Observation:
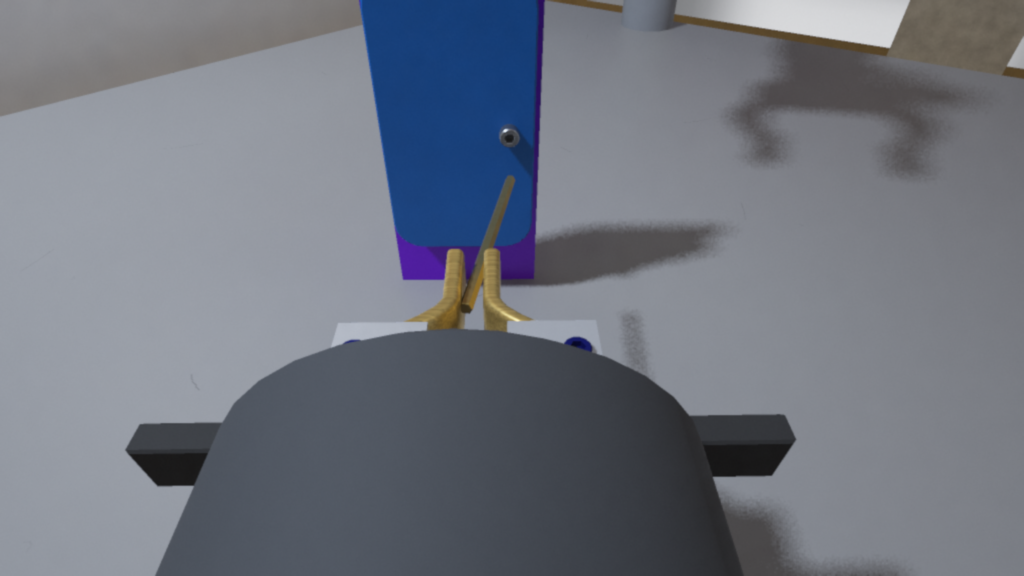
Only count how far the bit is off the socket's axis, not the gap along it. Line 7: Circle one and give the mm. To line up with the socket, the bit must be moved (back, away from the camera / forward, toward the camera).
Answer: Forward, toward the camera, 3 mm

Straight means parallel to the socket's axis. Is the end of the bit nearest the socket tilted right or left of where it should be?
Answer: right

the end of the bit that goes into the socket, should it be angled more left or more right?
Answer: left

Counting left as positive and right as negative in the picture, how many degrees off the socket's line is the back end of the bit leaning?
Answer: 8.5°

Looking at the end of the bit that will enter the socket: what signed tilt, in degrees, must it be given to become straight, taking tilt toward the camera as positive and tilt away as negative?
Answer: 5.5°
